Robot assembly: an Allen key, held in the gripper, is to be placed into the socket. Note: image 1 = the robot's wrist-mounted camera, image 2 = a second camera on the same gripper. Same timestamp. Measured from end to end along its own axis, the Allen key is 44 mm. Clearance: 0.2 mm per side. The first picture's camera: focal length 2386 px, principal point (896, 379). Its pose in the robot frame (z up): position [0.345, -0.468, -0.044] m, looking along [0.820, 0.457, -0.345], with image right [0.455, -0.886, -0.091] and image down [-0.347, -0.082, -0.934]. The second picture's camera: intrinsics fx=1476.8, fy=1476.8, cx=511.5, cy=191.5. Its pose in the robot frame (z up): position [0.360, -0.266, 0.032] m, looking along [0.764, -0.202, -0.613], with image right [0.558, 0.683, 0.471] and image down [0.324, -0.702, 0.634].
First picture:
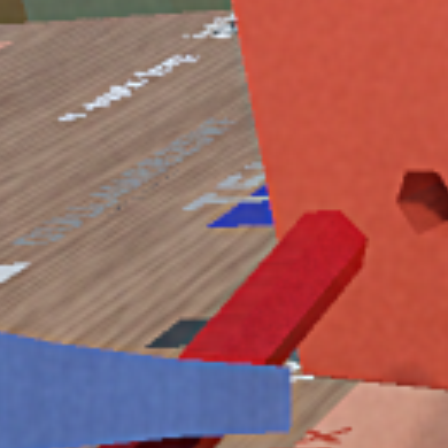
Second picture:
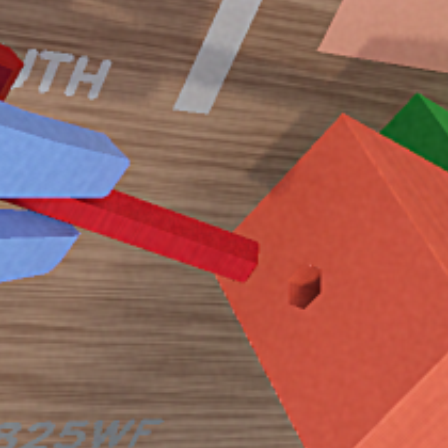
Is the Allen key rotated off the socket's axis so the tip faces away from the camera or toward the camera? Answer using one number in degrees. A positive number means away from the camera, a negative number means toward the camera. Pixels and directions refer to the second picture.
-17

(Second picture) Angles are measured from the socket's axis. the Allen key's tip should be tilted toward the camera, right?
no

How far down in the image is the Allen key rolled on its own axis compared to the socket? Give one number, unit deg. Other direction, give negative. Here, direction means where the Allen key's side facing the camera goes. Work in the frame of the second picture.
-2
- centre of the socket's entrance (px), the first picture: (427, 203)
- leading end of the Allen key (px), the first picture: (336, 237)
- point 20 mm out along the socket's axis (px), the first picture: (274, 275)
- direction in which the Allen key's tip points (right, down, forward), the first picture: [0.25, -0.56, 0.79]
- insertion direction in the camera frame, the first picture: [0.45, -0.35, 0.82]
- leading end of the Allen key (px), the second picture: (248, 262)
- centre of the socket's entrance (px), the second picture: (304, 286)
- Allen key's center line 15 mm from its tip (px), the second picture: (145, 225)
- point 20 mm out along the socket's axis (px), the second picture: (199, 242)
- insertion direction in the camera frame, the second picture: [0.56, 0.32, 0.76]
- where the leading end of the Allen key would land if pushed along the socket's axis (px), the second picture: (307, 286)
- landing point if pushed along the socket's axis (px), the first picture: (422, 197)

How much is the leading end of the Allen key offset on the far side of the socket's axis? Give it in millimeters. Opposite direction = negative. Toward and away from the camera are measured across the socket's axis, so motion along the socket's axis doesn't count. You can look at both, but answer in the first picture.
0
